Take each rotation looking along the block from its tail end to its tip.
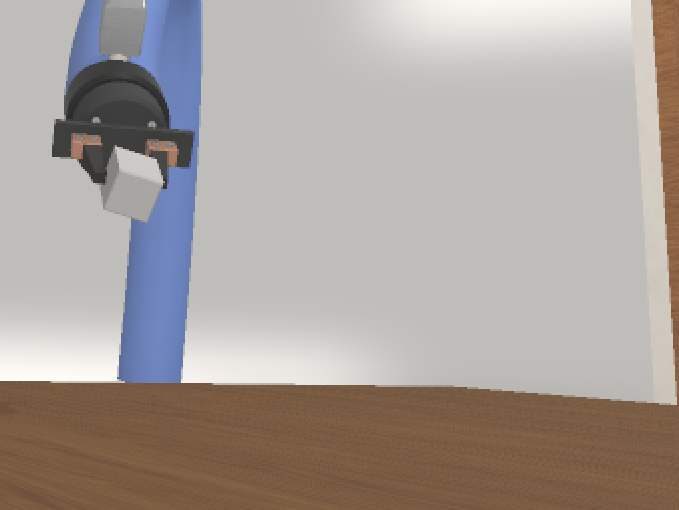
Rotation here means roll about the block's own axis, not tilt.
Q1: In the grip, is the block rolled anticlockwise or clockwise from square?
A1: anticlockwise
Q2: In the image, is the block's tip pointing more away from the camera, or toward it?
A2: toward
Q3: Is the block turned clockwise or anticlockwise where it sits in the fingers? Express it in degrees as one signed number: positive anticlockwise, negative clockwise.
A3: 14
